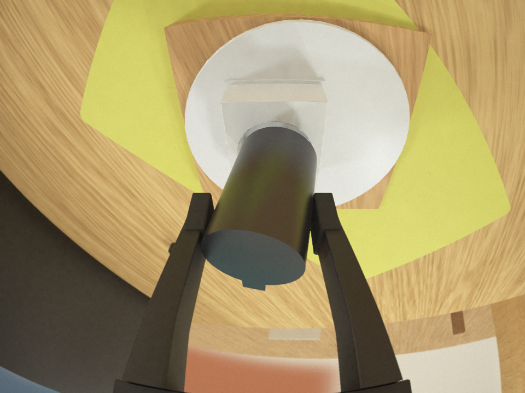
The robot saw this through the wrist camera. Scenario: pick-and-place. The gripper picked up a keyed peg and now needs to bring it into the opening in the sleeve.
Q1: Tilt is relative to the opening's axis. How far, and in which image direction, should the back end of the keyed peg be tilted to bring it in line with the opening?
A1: 9° to the right
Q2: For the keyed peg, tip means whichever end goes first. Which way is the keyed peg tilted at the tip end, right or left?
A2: Right
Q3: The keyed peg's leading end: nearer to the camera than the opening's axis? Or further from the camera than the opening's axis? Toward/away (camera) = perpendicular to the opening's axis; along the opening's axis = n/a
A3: nearer
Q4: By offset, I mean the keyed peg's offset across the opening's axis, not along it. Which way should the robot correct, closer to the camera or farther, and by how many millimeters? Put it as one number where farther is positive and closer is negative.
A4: +4.7 mm
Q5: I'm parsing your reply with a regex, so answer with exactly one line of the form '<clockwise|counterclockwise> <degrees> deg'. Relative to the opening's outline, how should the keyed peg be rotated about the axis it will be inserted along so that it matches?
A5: counterclockwise 2 deg
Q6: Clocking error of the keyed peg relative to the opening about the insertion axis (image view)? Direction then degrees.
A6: CW 2 deg
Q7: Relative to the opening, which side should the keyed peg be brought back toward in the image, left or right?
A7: Left
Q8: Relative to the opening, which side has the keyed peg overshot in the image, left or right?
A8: Right
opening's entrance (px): (274, 153)
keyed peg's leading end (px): (278, 159)
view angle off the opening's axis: 38°
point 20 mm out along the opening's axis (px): (274, 177)
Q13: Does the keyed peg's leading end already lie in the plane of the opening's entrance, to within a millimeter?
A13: no
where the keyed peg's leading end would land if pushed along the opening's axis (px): (278, 147)
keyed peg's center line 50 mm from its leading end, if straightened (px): (276, 239)
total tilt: 9°
